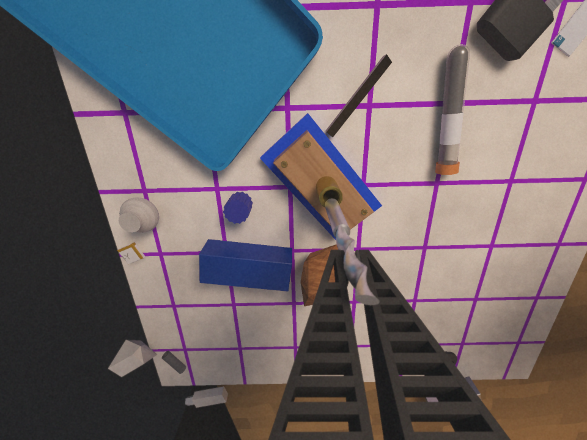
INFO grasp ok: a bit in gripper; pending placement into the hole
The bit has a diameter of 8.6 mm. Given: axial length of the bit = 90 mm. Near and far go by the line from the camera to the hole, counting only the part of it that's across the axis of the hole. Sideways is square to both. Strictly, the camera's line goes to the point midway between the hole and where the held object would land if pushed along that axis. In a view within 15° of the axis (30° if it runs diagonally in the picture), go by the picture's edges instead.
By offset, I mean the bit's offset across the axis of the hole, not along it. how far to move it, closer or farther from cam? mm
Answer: closer, 4.0 mm
